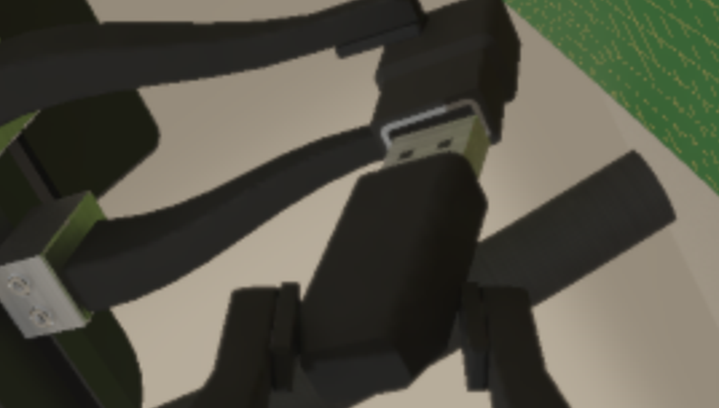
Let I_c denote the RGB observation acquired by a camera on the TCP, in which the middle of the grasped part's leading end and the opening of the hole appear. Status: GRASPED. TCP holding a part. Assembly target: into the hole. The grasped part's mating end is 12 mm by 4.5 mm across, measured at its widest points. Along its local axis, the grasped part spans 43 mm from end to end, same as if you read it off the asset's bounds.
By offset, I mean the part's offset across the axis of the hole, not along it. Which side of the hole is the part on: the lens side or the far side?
the lens side
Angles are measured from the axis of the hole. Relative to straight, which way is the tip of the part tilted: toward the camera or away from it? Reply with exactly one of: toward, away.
toward
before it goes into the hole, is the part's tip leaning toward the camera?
yes
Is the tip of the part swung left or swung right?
It's swung right.
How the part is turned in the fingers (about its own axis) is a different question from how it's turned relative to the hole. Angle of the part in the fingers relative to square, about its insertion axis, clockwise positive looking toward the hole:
-26°
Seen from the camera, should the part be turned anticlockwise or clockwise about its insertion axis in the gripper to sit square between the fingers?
Clockwise
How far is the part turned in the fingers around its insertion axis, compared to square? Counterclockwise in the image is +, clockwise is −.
26°
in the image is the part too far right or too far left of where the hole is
too far right
